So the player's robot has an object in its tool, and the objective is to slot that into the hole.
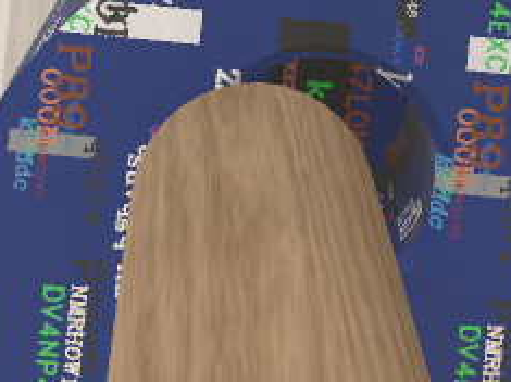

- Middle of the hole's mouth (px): (319, 177)
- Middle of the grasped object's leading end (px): (253, 204)
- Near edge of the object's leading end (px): (252, 82)
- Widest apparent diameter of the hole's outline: 233 px
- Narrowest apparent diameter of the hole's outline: 231 px
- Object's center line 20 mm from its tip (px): (258, 273)
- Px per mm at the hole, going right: 8.2
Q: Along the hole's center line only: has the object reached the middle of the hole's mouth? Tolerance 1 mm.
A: No
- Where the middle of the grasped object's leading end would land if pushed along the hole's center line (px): (254, 172)
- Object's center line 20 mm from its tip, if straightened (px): (249, 273)
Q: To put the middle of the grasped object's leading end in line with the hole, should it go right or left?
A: Right
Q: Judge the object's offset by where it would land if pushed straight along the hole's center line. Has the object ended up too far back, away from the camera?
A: No
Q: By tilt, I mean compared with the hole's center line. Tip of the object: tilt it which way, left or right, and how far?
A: 3° to the right
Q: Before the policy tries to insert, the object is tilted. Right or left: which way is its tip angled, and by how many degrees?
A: Left, 3 degrees
